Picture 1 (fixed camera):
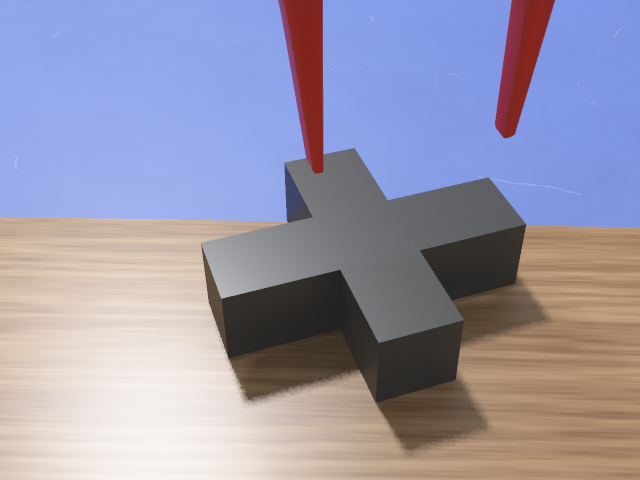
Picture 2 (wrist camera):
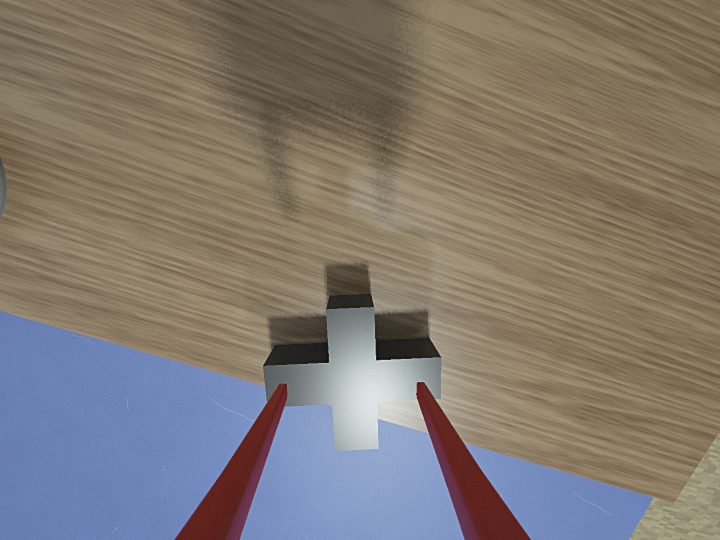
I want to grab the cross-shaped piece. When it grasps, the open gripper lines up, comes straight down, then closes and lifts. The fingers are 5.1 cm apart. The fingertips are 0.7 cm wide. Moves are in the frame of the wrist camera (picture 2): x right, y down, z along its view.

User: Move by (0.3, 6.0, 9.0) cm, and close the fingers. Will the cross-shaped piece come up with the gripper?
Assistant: Yes.

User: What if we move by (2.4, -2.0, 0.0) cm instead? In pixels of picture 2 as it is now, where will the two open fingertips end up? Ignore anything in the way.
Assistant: (347, 338) and (476, 337)

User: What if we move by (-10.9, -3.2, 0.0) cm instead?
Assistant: (10, 310) and (142, 309)

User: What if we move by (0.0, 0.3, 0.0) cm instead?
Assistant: (287, 398) and (416, 397)

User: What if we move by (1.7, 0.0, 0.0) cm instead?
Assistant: (330, 390) and (459, 388)

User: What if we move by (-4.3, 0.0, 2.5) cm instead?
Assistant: (210, 369) and (318, 368)

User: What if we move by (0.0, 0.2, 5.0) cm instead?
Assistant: (308, 358) and (399, 357)

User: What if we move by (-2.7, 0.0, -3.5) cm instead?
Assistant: (156, 442) and (342, 439)

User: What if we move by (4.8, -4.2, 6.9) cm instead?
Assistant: (390, 279) and (471, 279)
